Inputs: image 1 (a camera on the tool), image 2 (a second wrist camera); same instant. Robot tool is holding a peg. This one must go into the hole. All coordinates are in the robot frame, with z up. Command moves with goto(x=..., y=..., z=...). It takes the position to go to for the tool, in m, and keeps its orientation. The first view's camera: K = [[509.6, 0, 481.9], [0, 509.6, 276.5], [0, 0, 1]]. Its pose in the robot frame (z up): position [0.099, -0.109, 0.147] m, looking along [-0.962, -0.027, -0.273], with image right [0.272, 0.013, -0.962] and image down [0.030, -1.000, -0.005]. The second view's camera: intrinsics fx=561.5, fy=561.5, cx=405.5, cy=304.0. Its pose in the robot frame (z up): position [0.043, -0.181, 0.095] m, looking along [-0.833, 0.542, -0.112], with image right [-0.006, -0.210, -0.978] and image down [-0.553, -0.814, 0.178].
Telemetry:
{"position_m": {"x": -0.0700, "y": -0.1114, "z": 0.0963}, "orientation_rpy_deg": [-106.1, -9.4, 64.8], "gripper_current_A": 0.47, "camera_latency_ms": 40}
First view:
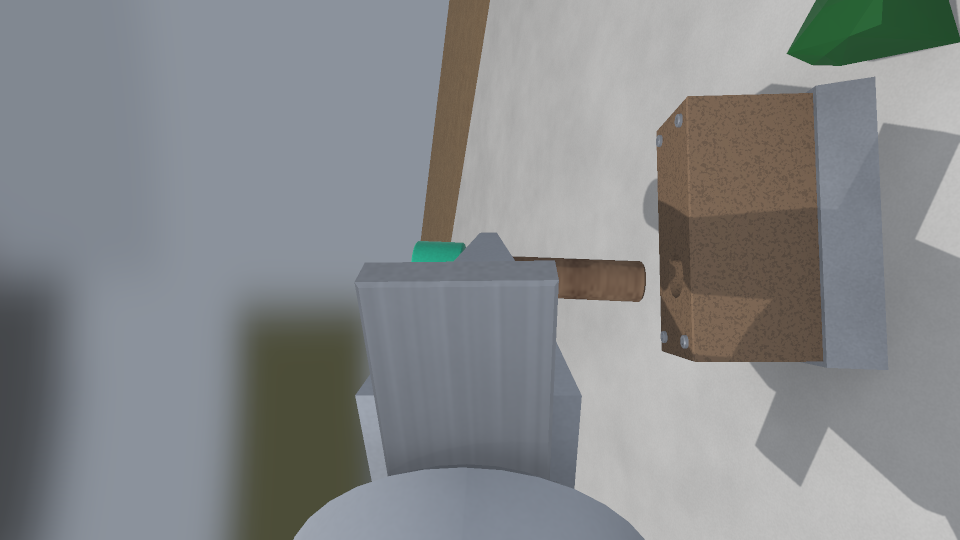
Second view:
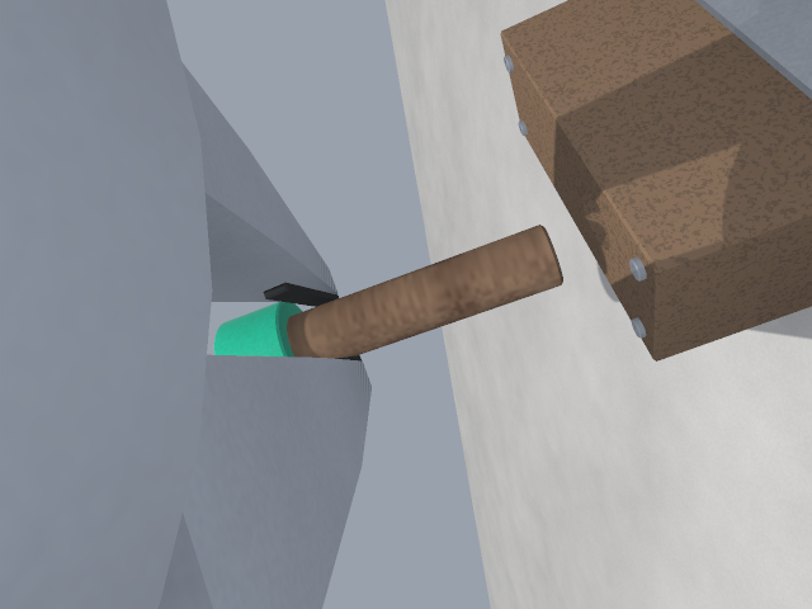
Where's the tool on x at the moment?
-0.0700

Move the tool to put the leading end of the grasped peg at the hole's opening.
goto(x=-0.0630, y=-0.1093, z=0.0882)
